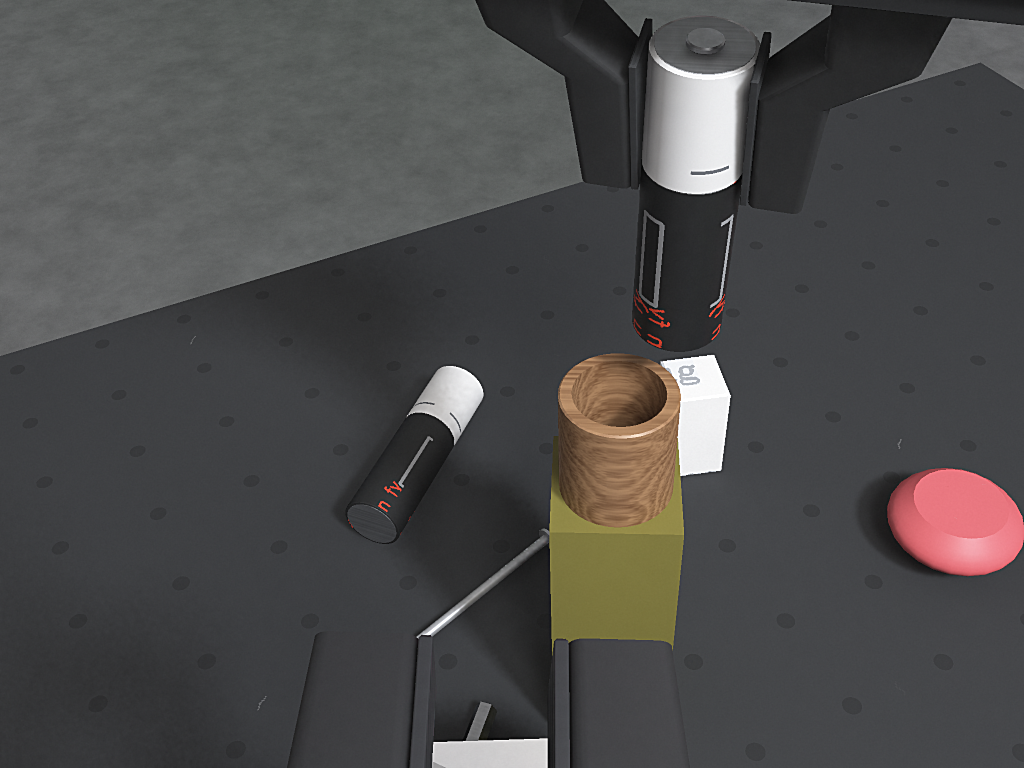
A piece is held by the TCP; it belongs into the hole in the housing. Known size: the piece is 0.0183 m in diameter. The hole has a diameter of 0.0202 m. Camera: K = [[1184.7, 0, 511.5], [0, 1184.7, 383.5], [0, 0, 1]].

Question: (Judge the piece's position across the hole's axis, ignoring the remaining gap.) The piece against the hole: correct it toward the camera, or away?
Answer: toward the camera
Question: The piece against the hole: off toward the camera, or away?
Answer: away
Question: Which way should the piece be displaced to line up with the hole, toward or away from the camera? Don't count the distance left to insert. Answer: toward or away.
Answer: toward
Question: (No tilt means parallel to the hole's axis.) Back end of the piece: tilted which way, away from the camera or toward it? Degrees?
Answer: Toward the camera, 6°
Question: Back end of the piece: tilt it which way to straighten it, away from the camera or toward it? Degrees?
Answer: Away from the camera, 6°
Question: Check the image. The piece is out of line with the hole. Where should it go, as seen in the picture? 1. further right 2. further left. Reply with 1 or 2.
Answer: 2
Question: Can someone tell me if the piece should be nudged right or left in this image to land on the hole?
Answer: It should be nudged left.
